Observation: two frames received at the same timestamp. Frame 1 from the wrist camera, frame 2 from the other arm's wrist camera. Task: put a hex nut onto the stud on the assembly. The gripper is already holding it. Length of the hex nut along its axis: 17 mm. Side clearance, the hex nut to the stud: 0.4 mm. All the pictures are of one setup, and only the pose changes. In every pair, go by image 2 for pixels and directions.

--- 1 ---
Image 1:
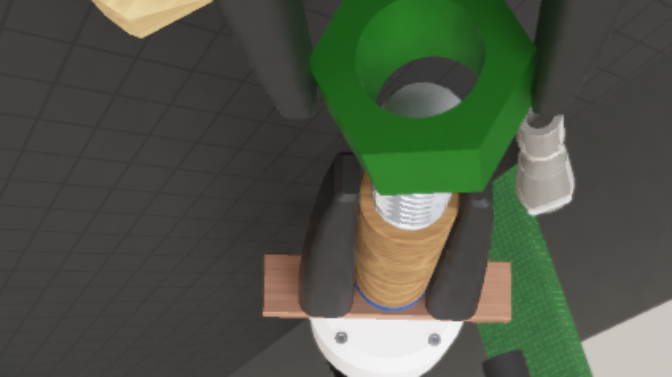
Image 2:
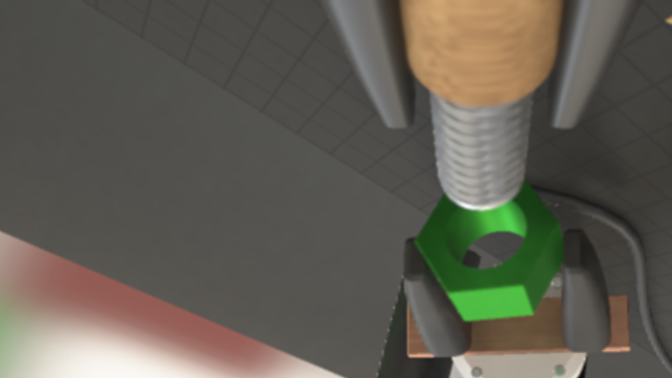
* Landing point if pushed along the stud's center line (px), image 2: [485, 194]

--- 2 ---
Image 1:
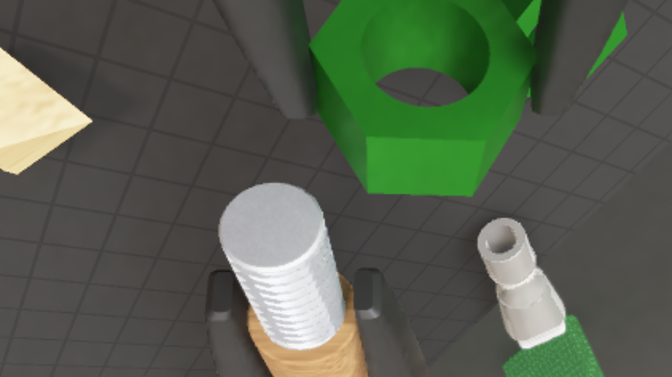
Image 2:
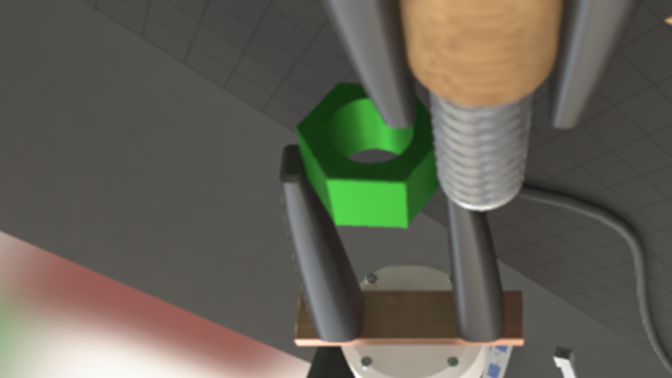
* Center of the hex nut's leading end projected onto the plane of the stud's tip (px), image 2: [365, 109]
